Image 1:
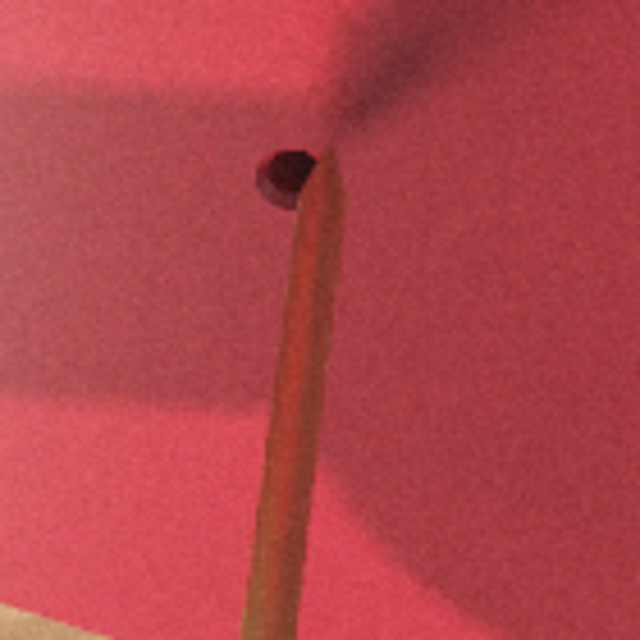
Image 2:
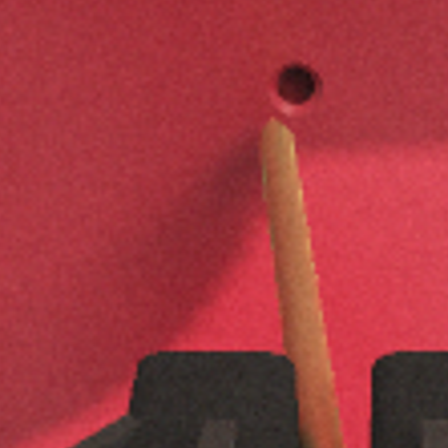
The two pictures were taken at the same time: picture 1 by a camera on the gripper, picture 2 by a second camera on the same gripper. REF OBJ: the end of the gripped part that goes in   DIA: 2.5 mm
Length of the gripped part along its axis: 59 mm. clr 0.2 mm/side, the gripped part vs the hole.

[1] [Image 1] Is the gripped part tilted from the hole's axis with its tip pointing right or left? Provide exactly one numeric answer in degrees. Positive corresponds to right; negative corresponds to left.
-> 2
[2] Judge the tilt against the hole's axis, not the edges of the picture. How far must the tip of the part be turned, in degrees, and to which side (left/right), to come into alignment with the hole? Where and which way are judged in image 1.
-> 2 degrees, left
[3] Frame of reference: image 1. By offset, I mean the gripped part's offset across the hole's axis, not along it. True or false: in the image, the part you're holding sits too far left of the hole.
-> False
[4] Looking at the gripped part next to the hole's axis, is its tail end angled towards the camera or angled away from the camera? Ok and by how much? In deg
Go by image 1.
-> away, 1°
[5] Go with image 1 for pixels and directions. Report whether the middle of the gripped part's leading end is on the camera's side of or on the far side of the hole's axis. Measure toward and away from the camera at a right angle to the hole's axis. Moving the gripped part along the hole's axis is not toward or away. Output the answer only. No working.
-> camera's side
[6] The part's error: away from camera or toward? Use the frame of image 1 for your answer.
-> Toward the camera.
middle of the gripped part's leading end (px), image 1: (329, 148)
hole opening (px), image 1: (293, 180)
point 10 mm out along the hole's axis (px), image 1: (280, 318)
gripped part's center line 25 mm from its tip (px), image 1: (280, 535)
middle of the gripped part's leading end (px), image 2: (272, 120)
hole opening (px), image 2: (295, 89)
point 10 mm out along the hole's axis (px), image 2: (301, 147)
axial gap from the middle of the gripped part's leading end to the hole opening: 0.02 cm
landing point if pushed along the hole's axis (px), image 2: (272, 119)
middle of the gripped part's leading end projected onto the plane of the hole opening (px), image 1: (329, 146)
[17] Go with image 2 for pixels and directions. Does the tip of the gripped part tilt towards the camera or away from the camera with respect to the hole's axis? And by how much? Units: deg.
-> away, 1°
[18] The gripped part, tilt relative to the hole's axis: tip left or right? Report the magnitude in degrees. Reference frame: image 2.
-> left, 2°
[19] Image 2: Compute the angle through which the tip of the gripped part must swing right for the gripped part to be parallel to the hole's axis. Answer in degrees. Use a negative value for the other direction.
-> 2
